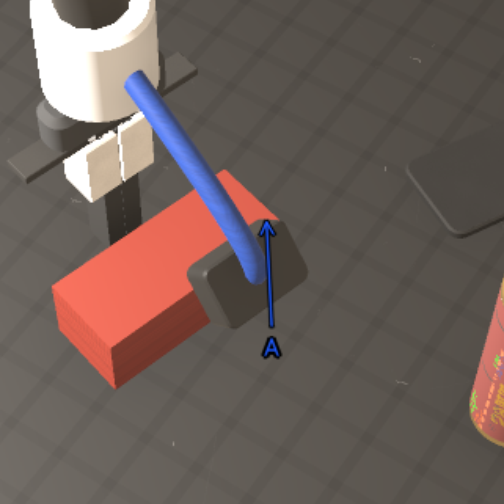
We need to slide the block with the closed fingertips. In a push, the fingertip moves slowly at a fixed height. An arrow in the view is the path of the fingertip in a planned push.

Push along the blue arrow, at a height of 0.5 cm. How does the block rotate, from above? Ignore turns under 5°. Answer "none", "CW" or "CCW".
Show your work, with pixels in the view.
The push goes from (271, 326) to (266, 222).
In the view, it goes mostly up.
The center of mass is at (170, 277). Projected to the push's height, it's at (171, 295).
The push's line passes right of the center of mass.
Pushing up, right of the center of mass, turns it counterclockwise.
Answer: CCW
